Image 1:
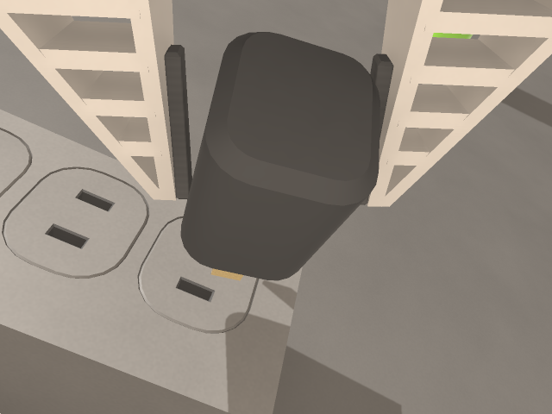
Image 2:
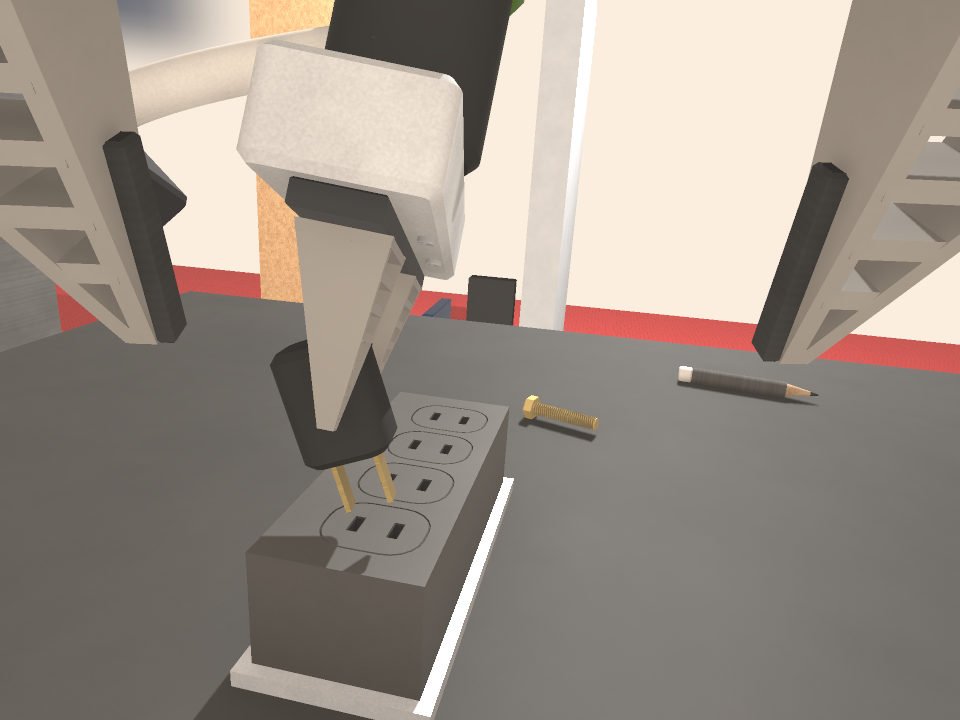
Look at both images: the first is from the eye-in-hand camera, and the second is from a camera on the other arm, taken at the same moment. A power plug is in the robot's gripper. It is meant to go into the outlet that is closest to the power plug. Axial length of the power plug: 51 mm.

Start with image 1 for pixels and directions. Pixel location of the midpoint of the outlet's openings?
[204, 268]

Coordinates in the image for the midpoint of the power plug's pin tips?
[230, 247]

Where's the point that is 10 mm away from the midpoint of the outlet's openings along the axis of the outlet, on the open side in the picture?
[217, 241]

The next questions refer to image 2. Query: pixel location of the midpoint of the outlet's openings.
[375, 527]

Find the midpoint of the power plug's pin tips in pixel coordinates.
[372, 503]

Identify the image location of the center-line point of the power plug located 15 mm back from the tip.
[356, 457]

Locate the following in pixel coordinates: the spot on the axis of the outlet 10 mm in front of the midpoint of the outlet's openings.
[376, 498]

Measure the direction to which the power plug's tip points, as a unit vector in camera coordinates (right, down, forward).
[0.26, 0.94, 0.21]

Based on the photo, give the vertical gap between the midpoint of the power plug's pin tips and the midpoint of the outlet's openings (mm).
9.9

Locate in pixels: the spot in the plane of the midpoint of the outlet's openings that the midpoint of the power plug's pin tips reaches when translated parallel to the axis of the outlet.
[371, 533]

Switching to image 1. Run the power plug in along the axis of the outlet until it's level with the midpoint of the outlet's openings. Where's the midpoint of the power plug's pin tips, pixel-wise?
[217, 274]

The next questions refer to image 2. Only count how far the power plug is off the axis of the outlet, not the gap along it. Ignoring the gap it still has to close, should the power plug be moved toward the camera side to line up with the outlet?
No

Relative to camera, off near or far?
Near

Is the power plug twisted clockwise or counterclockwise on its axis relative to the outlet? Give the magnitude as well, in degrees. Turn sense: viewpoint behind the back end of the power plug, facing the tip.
11 degrees counterclockwise

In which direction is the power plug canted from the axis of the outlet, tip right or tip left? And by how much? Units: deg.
18 degrees right

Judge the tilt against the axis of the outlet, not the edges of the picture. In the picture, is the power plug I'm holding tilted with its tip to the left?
No

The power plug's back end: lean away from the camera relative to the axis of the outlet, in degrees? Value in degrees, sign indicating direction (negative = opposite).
8

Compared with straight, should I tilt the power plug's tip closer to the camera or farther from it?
Farther from the camera.

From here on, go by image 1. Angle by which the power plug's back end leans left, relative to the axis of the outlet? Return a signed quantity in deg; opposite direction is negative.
0
